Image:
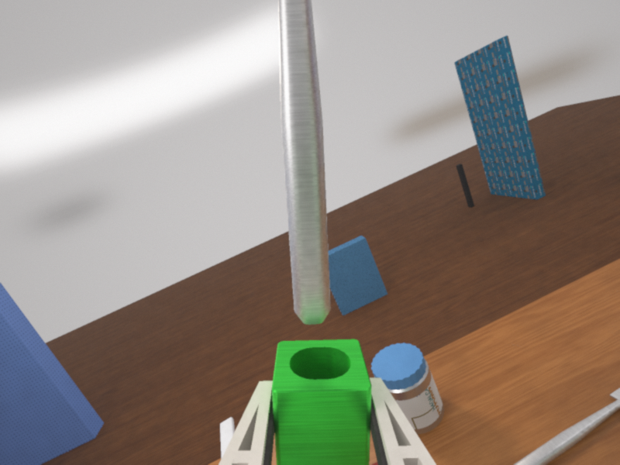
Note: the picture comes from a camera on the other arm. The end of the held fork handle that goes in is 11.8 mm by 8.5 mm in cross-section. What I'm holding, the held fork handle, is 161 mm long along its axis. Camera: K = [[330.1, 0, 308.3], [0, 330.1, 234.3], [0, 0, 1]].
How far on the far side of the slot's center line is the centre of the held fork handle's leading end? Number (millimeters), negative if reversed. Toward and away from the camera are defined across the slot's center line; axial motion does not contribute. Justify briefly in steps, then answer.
Leading end at (313, 320), slot at (320, 362)
Gap along the axis ≈ 12.1 mm
Pushed straight in, it lands at (313, 352)
Its miss has a component of 9.3 px further from the camera
Scale that way ≈ 1.88 px/mm
Offset = 9.3 / 1.88 = 4.9 mm
Answer: 4.9
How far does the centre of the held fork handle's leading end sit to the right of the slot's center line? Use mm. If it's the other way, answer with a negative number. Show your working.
Leading end at (313, 320), slot at (320, 362)
Gap along the axis ≈ 12.1 mm
Pushed straight in, it lands at (313, 352)
Its miss has a component of 6.0 px to the left
Scale that way ≈ 3.04 px/mm
Offset = 6.0 / 3.04 = 2.0 mm
Answer: -2.0
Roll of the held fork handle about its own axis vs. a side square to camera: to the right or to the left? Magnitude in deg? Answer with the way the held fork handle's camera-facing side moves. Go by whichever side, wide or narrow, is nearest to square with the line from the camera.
Right, 1°
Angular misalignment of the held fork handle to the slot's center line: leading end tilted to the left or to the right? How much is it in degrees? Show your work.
Leading end at (313, 320)
50 mm back along its center line: (304, 164)
If it were straight, that would be at (309, 163)
The difference has a component of 5.6 px to the left
At about 3.47 px/mm, that's 5.6 / 3.47 = 1.6 mm
Its back end leans asin(1.6 / 50) = 2° that way, so its leading end points to the right
Answer: Right, 2°
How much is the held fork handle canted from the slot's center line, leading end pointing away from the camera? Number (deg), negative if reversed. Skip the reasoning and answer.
-1
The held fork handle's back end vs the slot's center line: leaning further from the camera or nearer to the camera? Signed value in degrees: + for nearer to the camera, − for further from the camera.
-1
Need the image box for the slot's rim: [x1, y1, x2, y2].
[289, 347, 350, 379]
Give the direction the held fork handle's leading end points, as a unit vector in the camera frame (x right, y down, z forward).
[0.06, 0.97, 0.24]
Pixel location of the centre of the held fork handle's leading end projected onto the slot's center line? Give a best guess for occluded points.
(319, 328)
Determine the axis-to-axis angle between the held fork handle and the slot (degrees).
2°
